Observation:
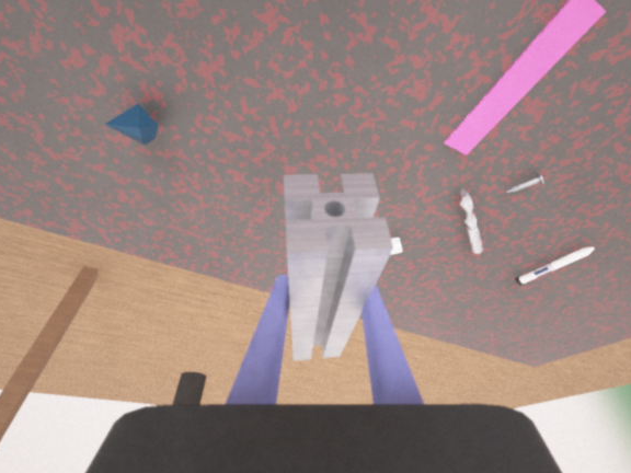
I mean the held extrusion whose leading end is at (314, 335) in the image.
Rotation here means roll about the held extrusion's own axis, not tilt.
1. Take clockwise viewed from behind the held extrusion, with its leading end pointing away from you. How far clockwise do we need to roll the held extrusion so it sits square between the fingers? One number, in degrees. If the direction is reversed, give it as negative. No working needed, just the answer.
6
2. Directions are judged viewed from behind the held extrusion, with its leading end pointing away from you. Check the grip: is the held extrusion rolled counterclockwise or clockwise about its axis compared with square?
Counterclockwise
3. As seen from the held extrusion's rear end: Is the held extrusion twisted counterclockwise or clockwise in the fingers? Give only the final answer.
Counterclockwise
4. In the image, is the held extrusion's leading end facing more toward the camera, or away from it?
Away
